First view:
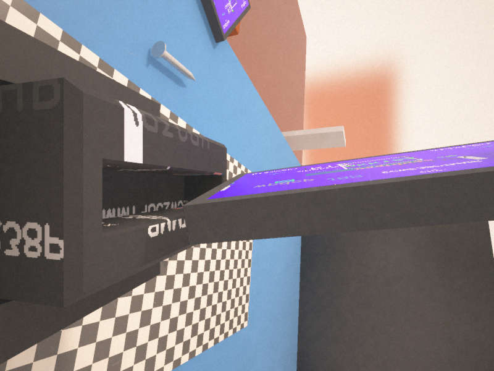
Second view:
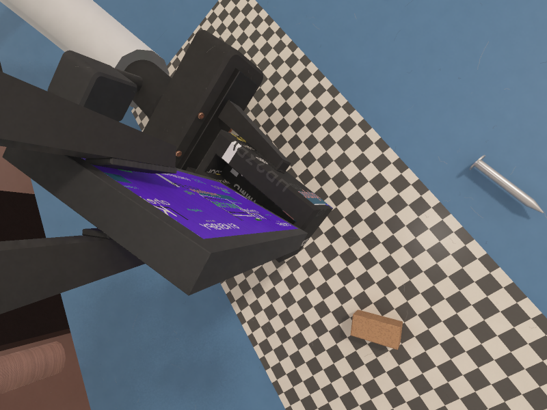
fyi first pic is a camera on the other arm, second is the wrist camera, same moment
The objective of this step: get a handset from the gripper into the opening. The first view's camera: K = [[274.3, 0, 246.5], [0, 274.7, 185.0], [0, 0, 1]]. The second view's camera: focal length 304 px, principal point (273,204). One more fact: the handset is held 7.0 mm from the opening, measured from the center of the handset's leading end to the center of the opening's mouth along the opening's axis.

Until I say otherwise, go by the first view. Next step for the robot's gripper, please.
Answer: Tilt the handset's tail end 7° toward the bottom of the picture and 3° to the near side, pivoting on its leading end. Turn it 10° clockwise, as seen from its tail end. Move the handset 1.8 mm toward the top of the picture and 14.5 mm to the near side. Then slide it straight in.
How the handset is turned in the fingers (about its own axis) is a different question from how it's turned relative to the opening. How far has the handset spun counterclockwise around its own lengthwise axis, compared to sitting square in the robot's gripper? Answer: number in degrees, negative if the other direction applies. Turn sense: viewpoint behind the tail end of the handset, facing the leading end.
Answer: -26
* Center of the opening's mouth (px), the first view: (186,193)
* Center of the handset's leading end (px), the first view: (221,198)
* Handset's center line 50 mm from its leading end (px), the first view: (362,182)
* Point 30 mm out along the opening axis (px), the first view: (276,193)
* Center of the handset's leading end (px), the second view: (255,212)
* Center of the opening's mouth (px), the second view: (246,195)
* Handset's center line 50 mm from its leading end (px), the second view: (217,209)
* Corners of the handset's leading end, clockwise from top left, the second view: (216,179), (307,233), (298,249), (208,194)
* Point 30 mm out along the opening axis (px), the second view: (220,193)
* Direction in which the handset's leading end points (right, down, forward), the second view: [0.28, 0.05, 0.96]
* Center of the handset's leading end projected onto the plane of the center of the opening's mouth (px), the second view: (260,212)
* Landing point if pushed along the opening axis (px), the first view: (204,198)
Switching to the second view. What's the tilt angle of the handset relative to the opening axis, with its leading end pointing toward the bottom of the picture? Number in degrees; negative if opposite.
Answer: +3
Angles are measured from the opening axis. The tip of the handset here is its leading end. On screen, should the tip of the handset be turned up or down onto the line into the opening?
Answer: up
